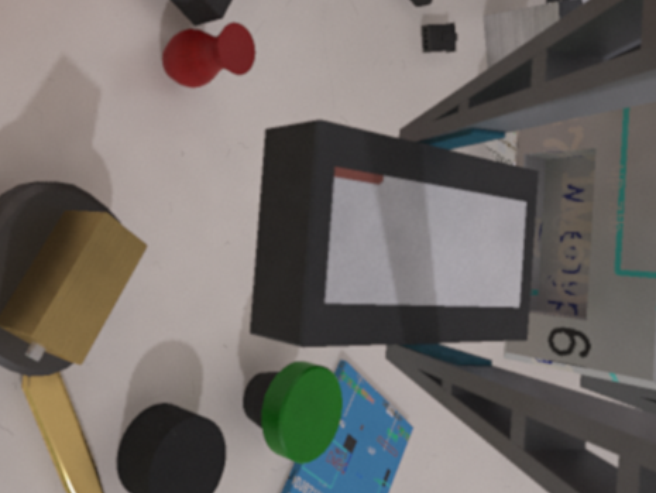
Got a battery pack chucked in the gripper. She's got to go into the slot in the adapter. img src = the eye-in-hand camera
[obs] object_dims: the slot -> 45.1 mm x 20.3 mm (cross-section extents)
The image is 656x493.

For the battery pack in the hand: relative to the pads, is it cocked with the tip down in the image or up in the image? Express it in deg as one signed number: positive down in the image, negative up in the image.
0.8
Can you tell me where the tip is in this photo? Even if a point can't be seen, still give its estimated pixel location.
[503, 253]
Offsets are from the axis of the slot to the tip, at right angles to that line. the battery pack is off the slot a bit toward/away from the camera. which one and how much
toward, 2.2 mm
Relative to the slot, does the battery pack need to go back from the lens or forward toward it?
Back from the lens, 2.2 mm.
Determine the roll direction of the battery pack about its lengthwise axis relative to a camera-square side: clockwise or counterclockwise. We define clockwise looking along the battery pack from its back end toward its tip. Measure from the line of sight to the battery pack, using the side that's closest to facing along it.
Counterclockwise
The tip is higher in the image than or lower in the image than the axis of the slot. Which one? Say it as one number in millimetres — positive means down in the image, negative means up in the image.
6.7
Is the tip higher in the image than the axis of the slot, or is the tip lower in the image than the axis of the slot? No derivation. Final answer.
Lower
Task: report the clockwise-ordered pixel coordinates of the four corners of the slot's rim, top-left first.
[524, 154], [596, 148], [586, 320], [515, 310]
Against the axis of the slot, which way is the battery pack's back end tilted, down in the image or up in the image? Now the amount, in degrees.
Up, 0.8°
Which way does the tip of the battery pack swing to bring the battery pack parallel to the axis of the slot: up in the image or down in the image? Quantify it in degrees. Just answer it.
Up, 0.8°
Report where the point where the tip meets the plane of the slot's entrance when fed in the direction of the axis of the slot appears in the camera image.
[559, 258]
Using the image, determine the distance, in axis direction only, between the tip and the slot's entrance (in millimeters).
25.0 mm
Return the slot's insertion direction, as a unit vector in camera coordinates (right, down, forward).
[0.83, 0.07, 0.55]
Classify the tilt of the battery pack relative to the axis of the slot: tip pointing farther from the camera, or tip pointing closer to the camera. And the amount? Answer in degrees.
Farther, 1.2°
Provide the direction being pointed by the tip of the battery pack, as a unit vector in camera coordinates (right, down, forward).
[0.82, 0.08, 0.57]
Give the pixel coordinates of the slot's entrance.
[553, 233]
